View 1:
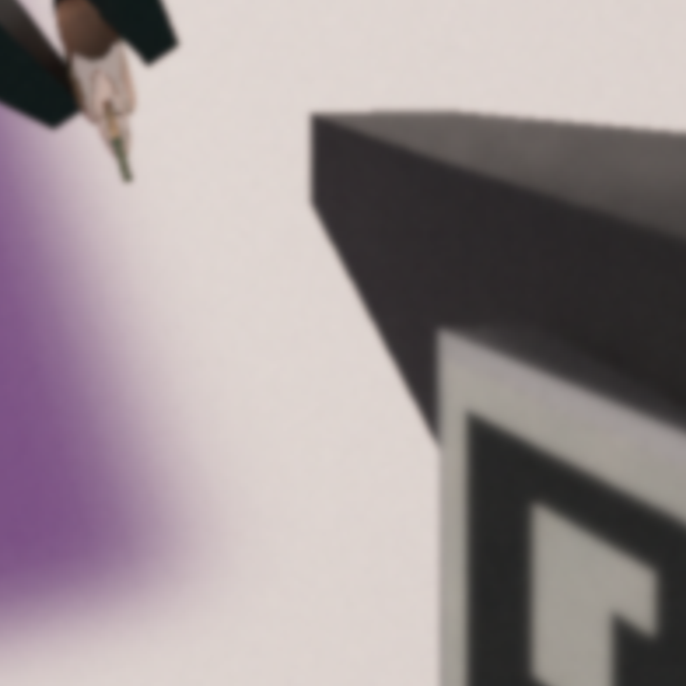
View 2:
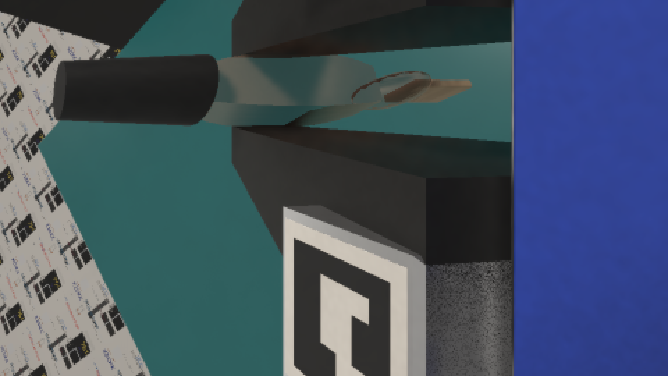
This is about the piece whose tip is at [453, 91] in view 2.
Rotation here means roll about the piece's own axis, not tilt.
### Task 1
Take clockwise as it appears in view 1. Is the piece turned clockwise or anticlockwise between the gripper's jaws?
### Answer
clockwise
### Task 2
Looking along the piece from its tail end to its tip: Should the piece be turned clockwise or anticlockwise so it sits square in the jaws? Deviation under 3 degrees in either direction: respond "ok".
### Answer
clockwise
